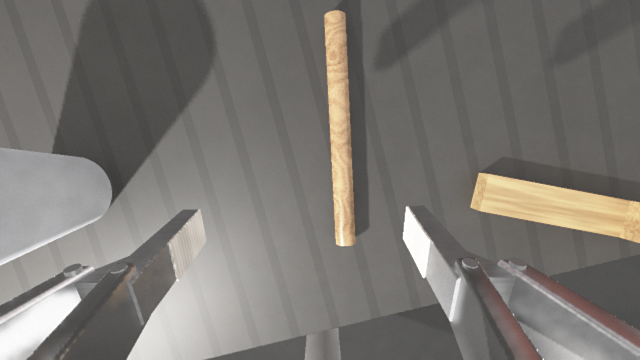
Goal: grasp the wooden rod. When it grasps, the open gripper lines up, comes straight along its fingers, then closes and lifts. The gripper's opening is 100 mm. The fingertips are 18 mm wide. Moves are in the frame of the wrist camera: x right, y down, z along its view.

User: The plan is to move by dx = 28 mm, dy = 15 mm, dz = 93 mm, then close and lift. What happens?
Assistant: It's held firmly, and lifts cleanly.

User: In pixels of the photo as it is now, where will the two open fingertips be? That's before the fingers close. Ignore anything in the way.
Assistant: (284, 224) and (404, 222)

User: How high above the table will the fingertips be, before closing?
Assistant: 10 mm
